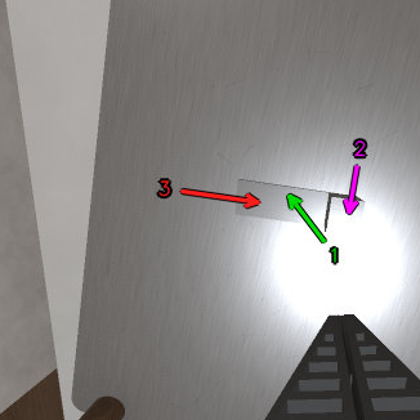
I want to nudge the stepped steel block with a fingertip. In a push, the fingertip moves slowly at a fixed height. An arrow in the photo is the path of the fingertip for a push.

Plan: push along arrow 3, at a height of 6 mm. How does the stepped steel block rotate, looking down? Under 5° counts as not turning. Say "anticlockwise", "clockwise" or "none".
none
